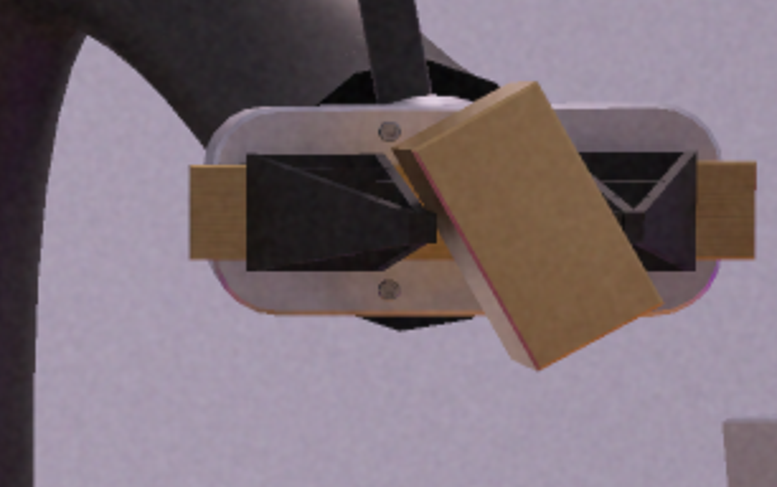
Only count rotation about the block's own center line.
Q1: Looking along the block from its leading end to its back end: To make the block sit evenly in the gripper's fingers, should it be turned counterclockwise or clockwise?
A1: clockwise
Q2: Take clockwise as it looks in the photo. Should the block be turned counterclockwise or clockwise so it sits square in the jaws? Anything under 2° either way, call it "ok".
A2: clockwise
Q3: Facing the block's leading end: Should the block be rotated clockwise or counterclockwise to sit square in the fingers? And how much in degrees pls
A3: clockwise, 29°
